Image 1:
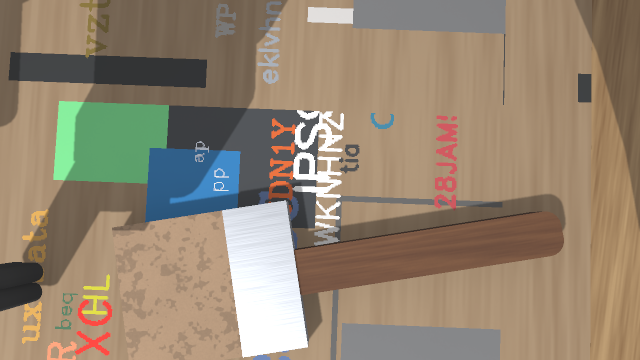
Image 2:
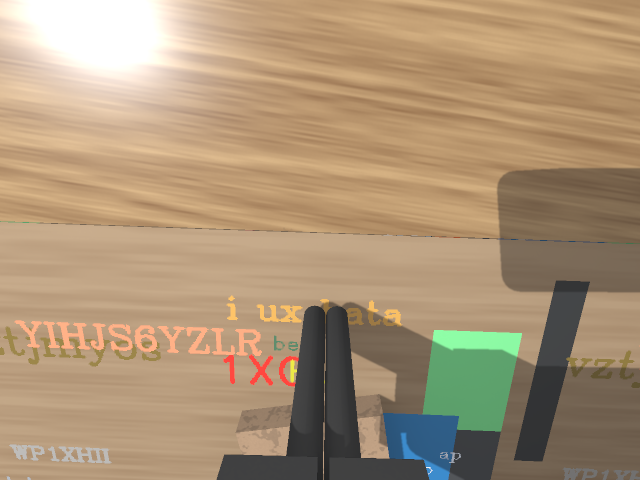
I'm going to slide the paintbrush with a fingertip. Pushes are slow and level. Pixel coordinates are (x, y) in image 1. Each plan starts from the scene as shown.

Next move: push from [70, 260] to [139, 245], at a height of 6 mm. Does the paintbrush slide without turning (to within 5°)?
Yes

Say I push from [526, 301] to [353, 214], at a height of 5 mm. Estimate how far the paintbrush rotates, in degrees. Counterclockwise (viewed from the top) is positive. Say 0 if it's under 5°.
27

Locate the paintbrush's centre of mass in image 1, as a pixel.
[289, 272]

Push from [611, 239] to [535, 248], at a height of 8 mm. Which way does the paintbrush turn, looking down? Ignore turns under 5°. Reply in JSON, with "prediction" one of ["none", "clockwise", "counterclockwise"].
{"prediction": "none"}

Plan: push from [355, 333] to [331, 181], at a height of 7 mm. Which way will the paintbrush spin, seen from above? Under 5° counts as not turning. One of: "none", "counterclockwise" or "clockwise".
counterclockwise

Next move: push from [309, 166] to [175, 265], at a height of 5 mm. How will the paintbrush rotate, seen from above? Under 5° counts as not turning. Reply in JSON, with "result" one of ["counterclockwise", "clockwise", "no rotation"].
{"result": "counterclockwise"}
